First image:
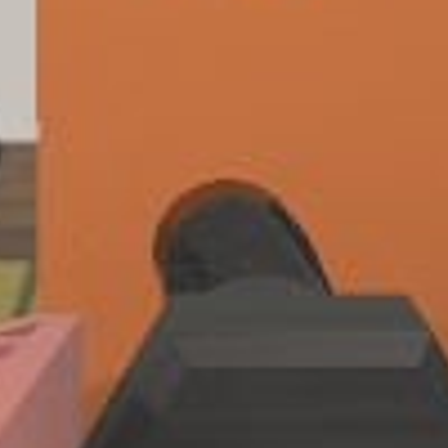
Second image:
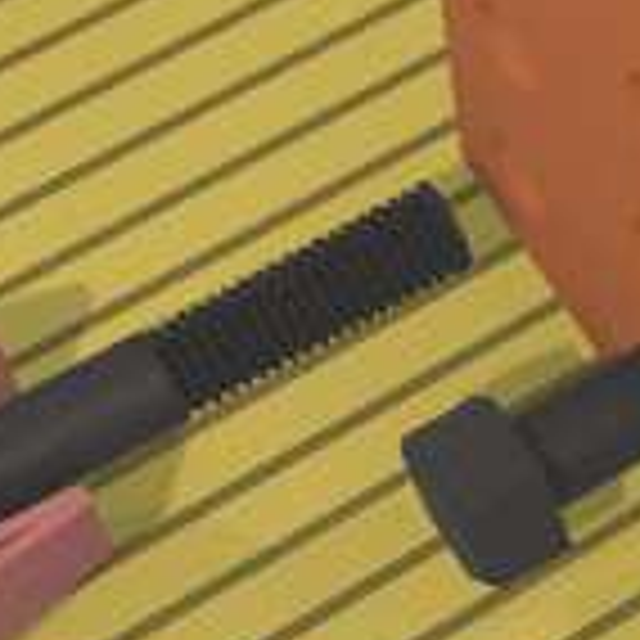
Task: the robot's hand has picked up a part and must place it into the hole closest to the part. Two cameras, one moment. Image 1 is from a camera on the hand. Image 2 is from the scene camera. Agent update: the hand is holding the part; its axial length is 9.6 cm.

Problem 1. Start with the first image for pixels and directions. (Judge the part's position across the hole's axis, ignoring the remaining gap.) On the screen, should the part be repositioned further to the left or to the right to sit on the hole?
It should be repositioned further to the left.
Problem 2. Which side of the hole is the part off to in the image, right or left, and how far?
Right, 0.9 mm
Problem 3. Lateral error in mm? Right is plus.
0.9 mm
